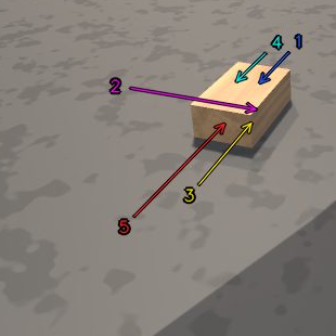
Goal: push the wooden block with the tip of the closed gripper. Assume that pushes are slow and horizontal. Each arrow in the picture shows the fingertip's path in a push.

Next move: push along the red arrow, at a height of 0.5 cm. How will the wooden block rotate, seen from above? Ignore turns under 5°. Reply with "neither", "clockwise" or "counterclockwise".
neither
